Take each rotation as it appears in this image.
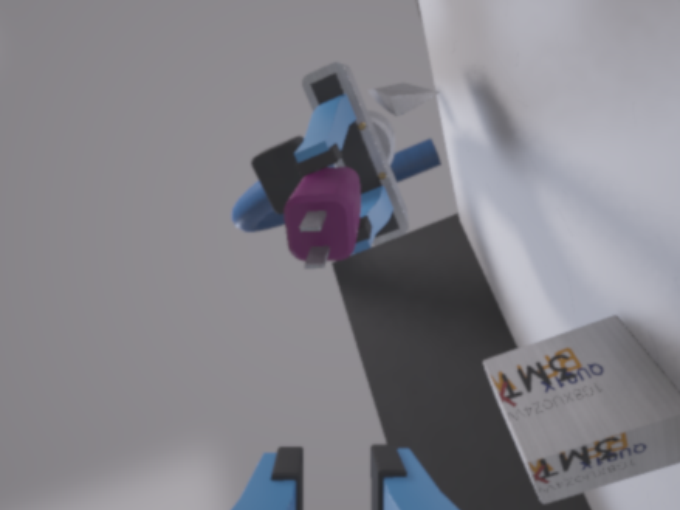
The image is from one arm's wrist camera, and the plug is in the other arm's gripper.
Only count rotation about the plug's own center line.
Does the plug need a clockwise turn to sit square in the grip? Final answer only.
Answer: No
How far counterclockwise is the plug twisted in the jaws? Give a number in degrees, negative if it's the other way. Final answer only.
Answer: -19
